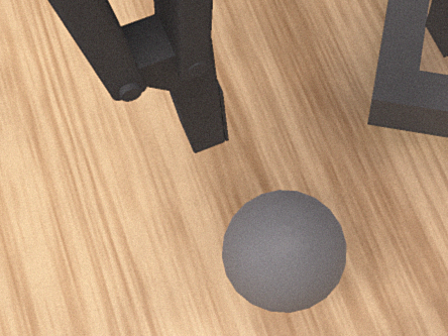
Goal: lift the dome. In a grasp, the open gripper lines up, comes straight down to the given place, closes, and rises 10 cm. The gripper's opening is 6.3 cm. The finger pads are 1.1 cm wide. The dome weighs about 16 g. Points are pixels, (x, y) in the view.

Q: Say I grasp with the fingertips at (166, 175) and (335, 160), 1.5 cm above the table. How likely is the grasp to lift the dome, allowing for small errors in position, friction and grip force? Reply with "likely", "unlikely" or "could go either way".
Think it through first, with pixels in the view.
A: Way in: clear.
Between the pads: nothing. They close 0.6 cm to the side of it.
Answer: unlikely
